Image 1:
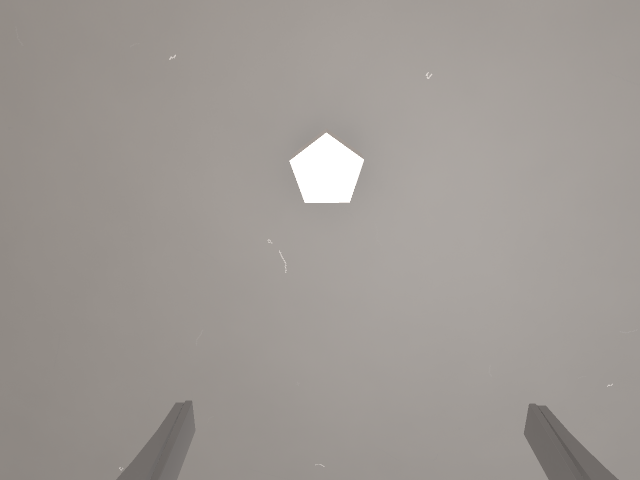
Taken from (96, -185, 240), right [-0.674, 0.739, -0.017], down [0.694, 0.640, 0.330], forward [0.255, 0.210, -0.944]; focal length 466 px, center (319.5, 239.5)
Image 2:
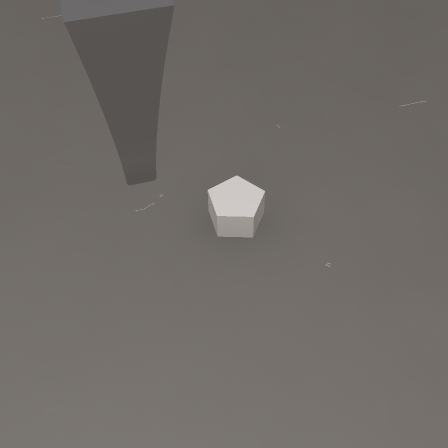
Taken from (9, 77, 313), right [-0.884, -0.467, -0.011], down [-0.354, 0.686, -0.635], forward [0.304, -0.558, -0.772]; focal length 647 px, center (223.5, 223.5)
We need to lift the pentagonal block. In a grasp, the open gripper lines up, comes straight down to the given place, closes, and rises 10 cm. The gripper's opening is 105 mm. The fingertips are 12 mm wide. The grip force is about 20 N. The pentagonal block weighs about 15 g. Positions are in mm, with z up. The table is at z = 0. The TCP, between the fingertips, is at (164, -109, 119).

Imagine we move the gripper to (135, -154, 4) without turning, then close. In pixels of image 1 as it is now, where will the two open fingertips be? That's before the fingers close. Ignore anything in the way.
(218, 179) and (423, 179)

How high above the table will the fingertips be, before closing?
4 mm

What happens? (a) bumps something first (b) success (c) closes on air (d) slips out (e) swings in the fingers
b
